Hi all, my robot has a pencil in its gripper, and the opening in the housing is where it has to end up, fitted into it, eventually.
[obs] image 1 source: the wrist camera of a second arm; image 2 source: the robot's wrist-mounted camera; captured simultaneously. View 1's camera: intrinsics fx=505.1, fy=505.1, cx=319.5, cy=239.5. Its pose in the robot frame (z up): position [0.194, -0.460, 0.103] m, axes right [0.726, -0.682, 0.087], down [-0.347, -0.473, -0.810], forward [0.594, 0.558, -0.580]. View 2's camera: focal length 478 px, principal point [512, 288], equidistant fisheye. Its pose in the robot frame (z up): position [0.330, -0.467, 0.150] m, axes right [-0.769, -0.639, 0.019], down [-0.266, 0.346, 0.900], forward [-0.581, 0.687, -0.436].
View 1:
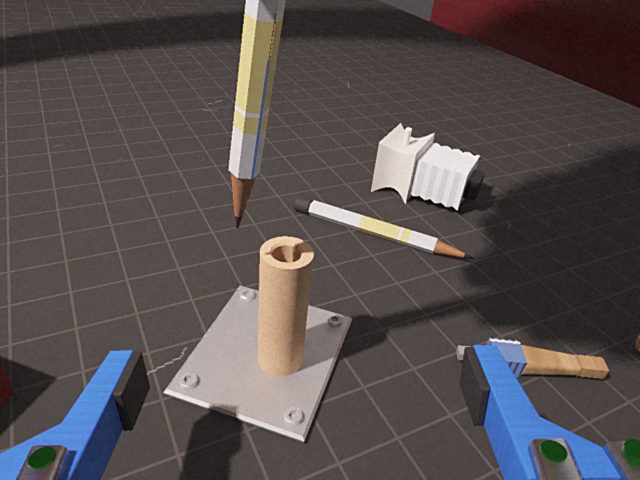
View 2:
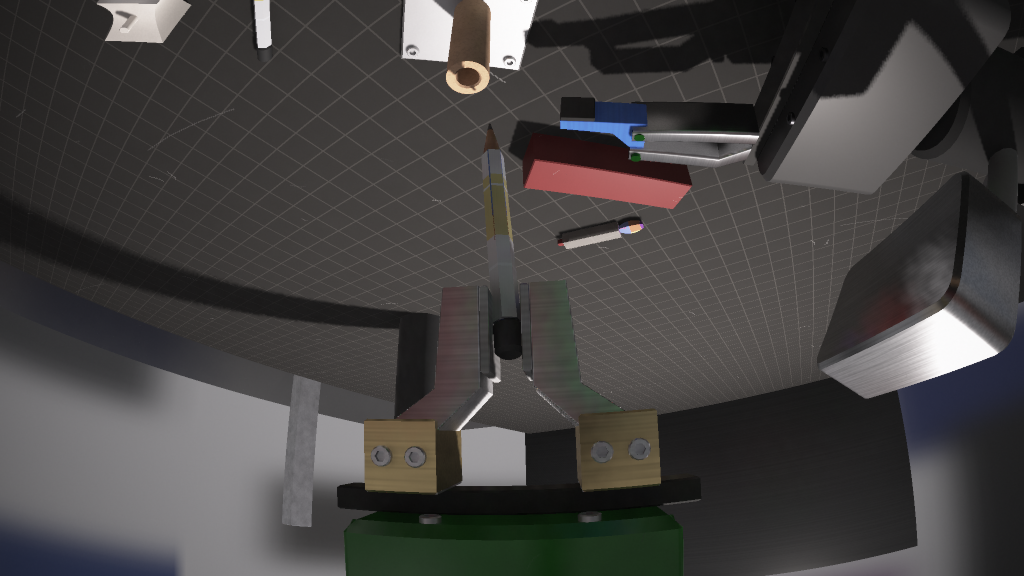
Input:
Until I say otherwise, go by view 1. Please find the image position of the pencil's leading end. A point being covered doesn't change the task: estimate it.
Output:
[237, 227]

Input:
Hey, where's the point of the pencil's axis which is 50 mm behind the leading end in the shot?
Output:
[261, 34]

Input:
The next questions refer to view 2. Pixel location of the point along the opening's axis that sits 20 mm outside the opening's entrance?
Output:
[465, 116]

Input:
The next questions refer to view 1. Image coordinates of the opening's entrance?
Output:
[286, 252]

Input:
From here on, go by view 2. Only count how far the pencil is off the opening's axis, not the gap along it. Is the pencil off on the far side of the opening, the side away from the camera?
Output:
Yes

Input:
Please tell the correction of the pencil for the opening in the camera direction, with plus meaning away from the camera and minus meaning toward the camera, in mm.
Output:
-11.7 mm

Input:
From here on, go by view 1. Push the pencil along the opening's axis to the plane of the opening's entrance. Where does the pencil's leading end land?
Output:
[237, 261]

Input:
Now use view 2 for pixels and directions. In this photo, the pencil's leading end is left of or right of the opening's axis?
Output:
right

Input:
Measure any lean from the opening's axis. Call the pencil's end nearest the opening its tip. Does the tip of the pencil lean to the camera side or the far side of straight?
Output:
It leans to the far side, by 7.4°.

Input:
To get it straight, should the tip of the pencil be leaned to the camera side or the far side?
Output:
Lean it 7.4° to the camera side.

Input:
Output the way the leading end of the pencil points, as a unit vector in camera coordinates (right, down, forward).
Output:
[-0.08, -0.84, 0.54]

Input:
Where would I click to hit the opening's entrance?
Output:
[467, 78]

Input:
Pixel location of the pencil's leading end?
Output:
[489, 124]

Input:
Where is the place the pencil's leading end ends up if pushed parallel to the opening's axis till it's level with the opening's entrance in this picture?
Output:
[490, 102]

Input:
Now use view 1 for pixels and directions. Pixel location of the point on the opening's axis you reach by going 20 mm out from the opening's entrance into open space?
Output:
[290, 191]

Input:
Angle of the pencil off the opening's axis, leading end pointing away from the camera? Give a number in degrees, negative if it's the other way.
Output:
+5.1

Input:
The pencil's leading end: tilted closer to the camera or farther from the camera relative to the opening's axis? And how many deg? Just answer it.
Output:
farther, 5.1 deg
